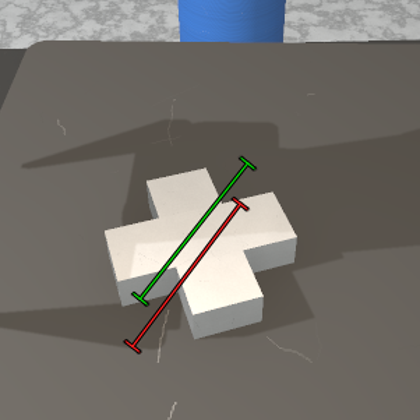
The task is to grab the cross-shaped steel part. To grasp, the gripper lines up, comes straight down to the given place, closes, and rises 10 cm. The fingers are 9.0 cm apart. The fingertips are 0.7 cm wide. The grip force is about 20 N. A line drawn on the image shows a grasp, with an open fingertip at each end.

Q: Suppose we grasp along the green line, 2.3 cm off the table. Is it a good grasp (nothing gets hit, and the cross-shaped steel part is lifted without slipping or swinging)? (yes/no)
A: no
